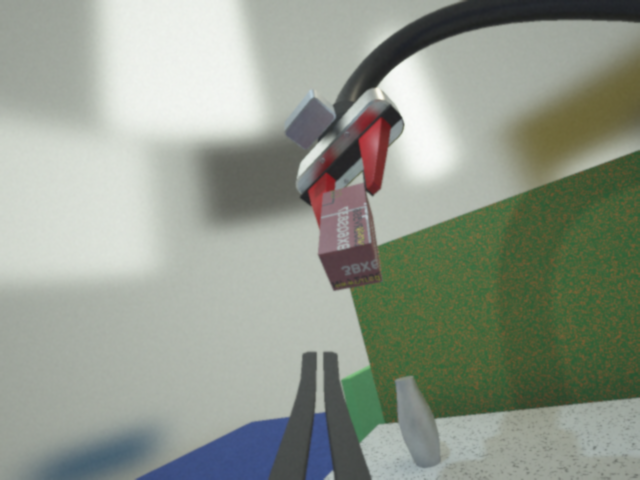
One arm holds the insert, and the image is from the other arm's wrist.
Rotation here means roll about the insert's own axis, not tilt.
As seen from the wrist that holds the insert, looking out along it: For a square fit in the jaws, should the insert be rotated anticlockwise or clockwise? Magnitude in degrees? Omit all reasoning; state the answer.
Clockwise, 30.2°
